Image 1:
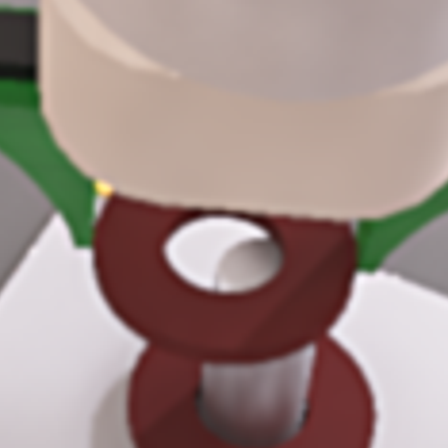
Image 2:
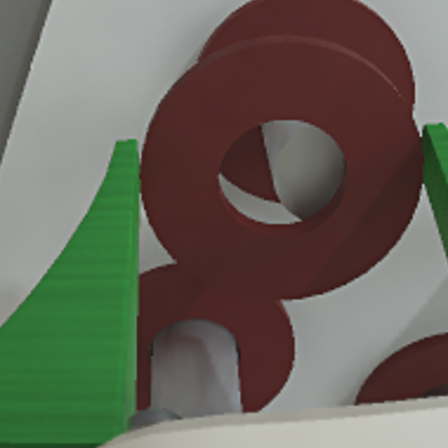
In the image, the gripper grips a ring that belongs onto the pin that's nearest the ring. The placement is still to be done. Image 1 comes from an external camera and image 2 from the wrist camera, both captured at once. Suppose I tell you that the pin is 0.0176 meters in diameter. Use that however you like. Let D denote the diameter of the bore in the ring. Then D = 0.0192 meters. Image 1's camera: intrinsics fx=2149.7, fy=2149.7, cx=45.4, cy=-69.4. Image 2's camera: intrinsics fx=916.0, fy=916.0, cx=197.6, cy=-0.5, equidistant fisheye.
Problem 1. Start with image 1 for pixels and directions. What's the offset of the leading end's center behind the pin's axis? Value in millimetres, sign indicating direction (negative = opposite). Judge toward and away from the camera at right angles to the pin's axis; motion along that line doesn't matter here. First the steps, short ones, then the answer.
Image 1: leading end at (223, 262), pin at (270, 277)
Image 2: leading end at (281, 168), pin at (330, 174)
Let g be the gap along the axis, d the offset away from image 1's camera, and s the offset to the right in image 1
s ≈ -7.8 mm
In image 1 it looks 1.2 mm out along the axis: 0.66 g + 0.75 d + 0.01 s = 1.2
In image 2 it looks -3.4 mm out along the axis: 0.44 g - 0.82 d + 0.35 s = -3.4
Solving: g = 0.6 mm, d = 1.2 mm
=> 1.2
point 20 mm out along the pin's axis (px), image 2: (352, 235)
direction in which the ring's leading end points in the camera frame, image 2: [0.01, -0.24, 0.97]
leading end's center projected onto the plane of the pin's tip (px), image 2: (280, 166)
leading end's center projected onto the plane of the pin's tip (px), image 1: (223, 265)
